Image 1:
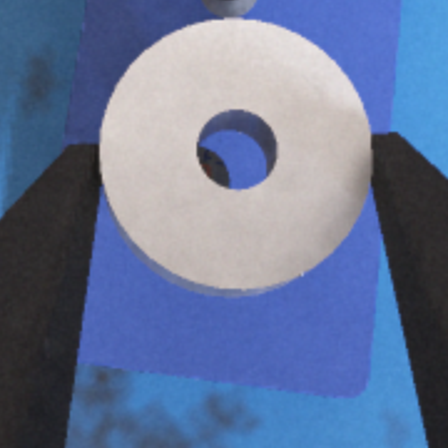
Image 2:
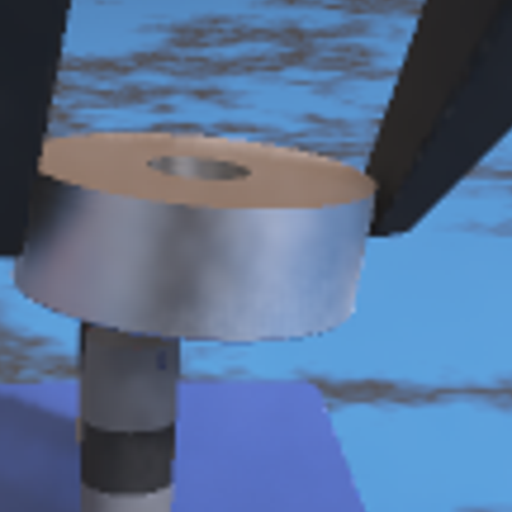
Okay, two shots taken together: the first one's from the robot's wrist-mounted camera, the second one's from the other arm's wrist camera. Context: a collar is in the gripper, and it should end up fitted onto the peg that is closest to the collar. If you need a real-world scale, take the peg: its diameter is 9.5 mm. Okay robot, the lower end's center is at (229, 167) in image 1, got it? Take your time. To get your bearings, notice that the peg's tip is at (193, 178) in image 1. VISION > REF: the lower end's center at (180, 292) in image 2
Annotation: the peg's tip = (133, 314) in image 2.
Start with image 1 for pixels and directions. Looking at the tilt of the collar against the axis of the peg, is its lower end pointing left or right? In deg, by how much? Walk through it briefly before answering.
Lower end at (229, 167)
10 mm back along its center line: (235, 152)
If it were straight, that would be at (228, 152)
The difference has a component of 7.7 px right
At about 8.2 px/mm, that's 7.7 / 8.2 = 0.9 mm
Its rear end leans asin(0.9 / 10) = 5° that way, so its lower end points left
=> left, 5°

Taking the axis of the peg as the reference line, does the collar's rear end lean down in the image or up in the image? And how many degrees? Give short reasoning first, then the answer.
Lower end at (229, 167)
10 mm back along its center line: (235, 152)
If it were straight, that would be at (228, 152)
The difference has a component of 0.2 px up in the image
At about 8.09 px/mm, that's 0.2 / 8.09 = 0.0 mm
Its rear end leans asin(0.0 / 10) = 0° that way
=> 0°

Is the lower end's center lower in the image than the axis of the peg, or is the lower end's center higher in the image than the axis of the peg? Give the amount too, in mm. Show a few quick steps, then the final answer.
Lower end at (229, 167), peg at (193, 178)
Gap along the axis ≈ 1.6 mm
Pushed straight on, it lands at (229, 169)
Its miss has a component of 8.4 px up in the image
Scale that way ≈ 7.55 px/mm
Offset = 8.4 / 7.55 = 1.1 mm
=> higher, 1.1 mm

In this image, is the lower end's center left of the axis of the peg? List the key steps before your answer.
Lower end at (229, 167), peg at (193, 178)
Gap along the axis ≈ 1.6 mm
Pushed straight on, it lands at (229, 169)
Its miss has a component of 35.6 px right
Scale that way ≈ 7.61 px/mm
Offset = 35.6 / 7.61 = 4.7 mm
=> no
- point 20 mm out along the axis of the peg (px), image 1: (186, 148)
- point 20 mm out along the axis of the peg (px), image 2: (142, 100)
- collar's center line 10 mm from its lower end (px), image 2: (195, 188)
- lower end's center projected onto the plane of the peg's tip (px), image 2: (179, 308)

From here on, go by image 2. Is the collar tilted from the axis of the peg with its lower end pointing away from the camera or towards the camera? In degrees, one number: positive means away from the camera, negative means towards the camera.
-1
